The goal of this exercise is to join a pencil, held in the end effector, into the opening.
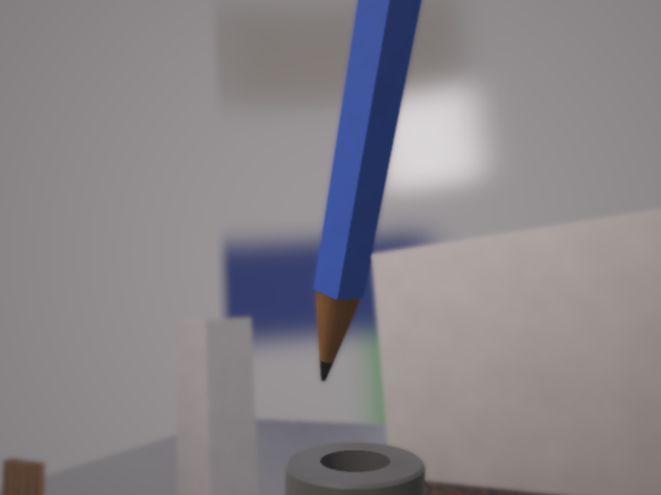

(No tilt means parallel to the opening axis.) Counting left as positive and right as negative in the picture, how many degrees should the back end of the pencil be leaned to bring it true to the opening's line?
9°

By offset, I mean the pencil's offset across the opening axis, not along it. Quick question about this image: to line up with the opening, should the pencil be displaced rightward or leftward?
It should be displaced rightward.

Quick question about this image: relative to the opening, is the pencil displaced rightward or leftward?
It's displaced leftward.

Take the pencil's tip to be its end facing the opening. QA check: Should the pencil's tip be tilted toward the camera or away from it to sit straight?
The tip should be tilted 28° toward the camera.

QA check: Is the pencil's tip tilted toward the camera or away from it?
The tip is tilted 28° away from the camera.

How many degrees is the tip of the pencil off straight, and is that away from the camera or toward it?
28°, away from the camera

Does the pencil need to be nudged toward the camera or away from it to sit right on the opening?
Toward it
